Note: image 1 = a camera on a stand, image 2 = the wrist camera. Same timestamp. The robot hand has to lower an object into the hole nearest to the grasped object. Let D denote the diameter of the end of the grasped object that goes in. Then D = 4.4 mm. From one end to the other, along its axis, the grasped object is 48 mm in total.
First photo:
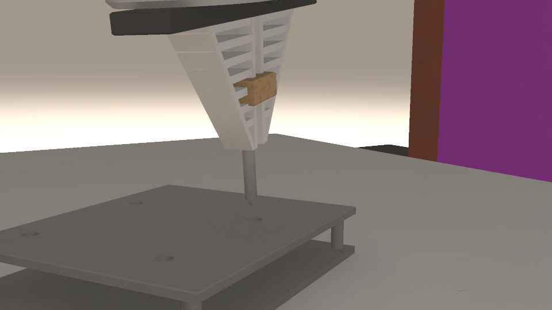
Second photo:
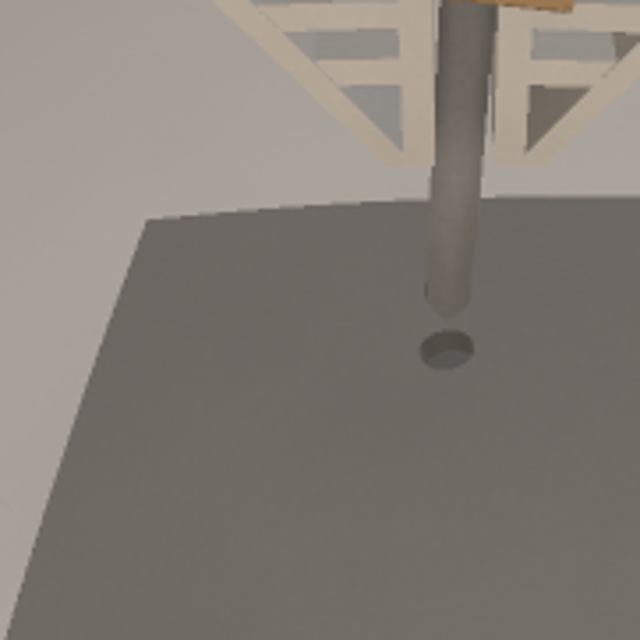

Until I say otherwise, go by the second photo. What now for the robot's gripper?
Tilt the object's top 11 degrees to the left, pivoting on its lower end. Move the object 1 mm to the left and 1 mm further from the camera. Then push it straight in.
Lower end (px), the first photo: (251, 204)
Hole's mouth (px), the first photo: (254, 219)
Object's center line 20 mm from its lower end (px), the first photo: (248, 152)
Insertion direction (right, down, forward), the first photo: [-0.01, 0.99, 0.15]
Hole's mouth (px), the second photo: (446, 349)
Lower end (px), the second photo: (446, 316)
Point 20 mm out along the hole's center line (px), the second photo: (415, 198)
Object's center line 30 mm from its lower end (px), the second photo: (464, 57)
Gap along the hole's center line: 6 mm
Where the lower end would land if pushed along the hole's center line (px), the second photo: (454, 354)
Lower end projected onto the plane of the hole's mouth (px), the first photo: (251, 219)
